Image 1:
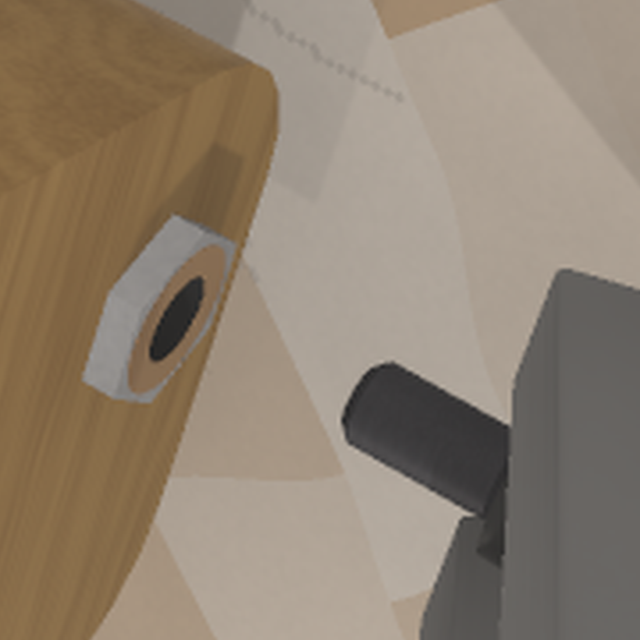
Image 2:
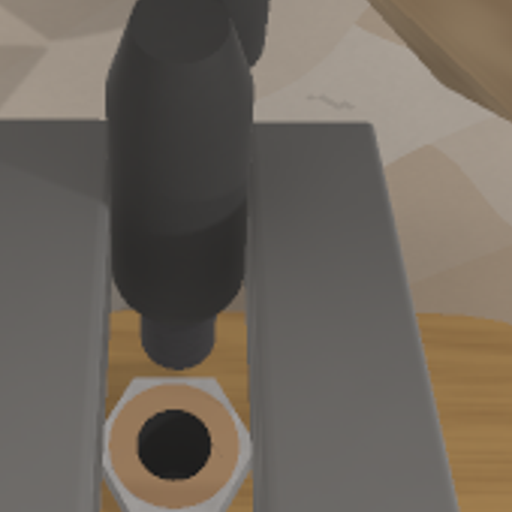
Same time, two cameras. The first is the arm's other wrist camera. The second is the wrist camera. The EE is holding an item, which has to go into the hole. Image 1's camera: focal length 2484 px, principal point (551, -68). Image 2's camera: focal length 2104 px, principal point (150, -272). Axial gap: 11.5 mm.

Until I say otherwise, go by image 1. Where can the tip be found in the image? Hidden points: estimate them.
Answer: (359, 396)
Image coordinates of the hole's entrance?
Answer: (177, 319)
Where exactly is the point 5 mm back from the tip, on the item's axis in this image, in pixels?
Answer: (430, 436)
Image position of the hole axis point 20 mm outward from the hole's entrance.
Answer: (463, 481)
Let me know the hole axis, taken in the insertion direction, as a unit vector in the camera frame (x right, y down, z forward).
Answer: [-0.86, -0.43, 0.27]
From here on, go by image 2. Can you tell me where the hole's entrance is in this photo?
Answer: (174, 445)
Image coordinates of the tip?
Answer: (177, 340)
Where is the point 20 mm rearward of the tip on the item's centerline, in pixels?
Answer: (178, 195)
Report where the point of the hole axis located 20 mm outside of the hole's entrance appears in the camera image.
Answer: (174, 316)
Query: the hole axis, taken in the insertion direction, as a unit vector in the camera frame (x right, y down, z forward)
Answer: [0.01, 0.69, 0.72]
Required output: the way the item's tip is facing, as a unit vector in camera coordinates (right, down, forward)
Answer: [0.01, 0.69, 0.72]
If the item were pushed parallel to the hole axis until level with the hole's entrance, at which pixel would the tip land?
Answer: (177, 412)
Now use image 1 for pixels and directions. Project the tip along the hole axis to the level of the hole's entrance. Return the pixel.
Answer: (198, 306)
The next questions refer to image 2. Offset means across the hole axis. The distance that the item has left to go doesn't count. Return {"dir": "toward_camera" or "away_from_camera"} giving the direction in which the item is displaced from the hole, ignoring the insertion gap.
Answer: {"dir": "away_from_camera"}
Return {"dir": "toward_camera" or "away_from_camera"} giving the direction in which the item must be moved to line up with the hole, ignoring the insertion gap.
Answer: {"dir": "toward_camera"}
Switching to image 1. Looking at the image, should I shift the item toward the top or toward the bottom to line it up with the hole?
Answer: Shift it toward the bottom of the image.
